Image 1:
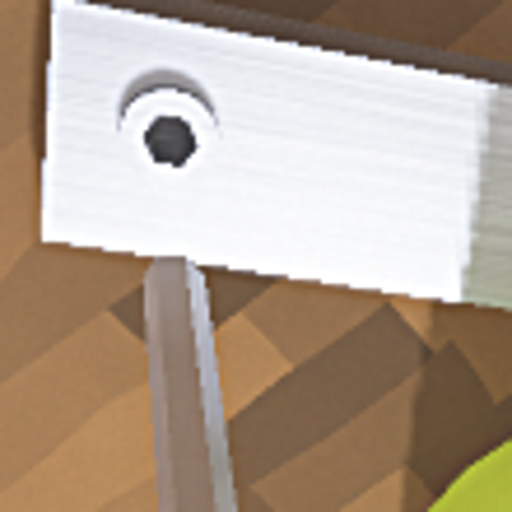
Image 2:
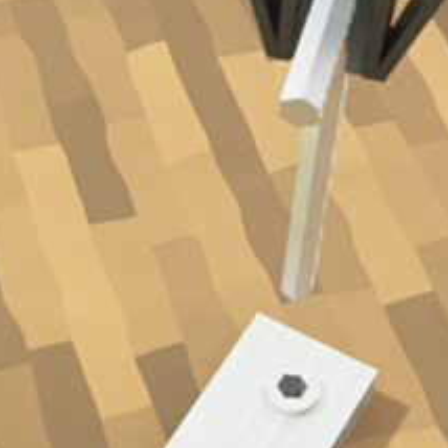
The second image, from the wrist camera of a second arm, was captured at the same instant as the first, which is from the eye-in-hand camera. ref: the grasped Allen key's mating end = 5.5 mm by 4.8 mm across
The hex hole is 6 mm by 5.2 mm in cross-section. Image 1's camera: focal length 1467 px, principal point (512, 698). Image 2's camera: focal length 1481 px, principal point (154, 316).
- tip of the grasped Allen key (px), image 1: (173, 277)
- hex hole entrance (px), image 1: (170, 141)
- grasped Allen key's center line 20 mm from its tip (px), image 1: (184, 383)
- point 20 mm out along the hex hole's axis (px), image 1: (173, 218)
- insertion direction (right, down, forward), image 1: [-0.19, -0.65, 0.74]
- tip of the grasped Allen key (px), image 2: (297, 288)
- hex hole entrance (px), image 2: (292, 386)
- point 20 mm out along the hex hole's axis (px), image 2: (302, 323)
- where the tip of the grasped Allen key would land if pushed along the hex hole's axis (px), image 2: (282, 382)
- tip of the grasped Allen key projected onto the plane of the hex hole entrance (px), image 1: (169, 159)
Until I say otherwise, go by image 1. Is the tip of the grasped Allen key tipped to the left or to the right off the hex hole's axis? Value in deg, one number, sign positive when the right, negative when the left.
-1.7
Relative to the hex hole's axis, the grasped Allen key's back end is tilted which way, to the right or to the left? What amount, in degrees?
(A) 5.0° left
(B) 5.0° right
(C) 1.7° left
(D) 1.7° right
D
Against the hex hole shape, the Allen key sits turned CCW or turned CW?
CCW
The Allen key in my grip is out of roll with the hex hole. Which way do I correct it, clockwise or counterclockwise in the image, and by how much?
Clockwise, by 14.1°.
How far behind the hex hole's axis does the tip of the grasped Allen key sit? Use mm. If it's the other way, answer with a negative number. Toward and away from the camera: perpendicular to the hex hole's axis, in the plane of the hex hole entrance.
2.0
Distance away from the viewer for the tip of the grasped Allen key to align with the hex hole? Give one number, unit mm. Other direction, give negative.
-2.0
